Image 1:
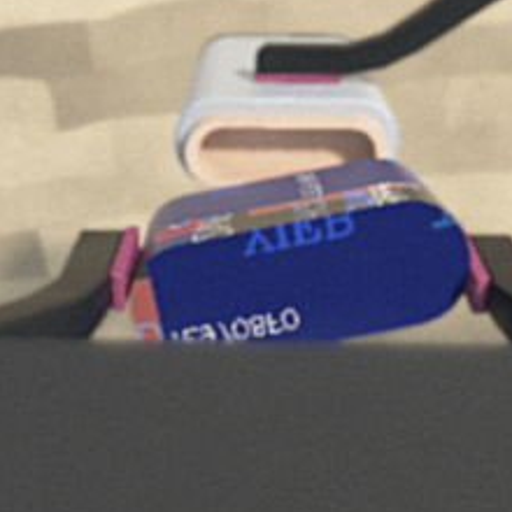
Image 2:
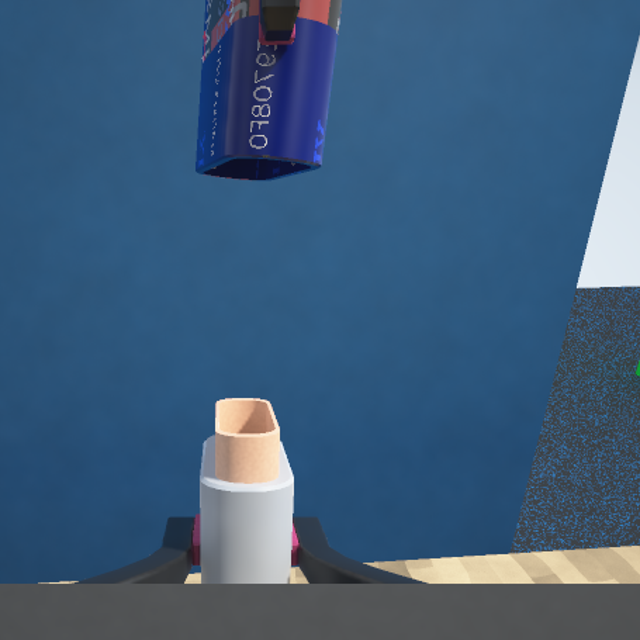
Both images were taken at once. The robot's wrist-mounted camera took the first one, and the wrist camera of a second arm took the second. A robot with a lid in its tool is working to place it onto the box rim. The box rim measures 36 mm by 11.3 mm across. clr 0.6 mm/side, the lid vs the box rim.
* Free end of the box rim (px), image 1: [287, 154]
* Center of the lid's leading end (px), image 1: [286, 228]
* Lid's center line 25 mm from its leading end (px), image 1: [299, 280]
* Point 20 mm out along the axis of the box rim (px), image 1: [289, 187]
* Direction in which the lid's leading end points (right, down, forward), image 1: [-0.04, -0.23, 0.97]
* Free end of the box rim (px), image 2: [245, 414]
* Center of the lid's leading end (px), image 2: [251, 170]
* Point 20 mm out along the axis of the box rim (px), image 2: [246, 306]
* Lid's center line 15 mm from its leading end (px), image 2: [260, 68]
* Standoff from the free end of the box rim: 42.3 mm
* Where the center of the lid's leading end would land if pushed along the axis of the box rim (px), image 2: [248, 413]
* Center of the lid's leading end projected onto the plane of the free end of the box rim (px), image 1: [281, 151]
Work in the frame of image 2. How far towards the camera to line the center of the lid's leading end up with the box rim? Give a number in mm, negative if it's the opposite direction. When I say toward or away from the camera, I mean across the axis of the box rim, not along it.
+1.0
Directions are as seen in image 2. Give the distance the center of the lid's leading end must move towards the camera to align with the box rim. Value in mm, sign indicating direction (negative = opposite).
+1.0
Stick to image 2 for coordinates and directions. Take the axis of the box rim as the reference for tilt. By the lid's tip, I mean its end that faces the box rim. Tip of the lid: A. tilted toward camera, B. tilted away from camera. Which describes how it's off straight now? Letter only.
B
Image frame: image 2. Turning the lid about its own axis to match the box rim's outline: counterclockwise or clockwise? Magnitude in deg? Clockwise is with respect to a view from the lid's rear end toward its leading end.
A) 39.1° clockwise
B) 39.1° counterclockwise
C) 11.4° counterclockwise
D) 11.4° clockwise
D
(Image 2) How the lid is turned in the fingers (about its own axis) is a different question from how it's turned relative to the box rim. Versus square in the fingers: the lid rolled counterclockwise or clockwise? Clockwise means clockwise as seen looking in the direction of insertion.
Counterclockwise
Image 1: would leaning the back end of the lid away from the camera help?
yes
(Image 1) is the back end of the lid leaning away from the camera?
no
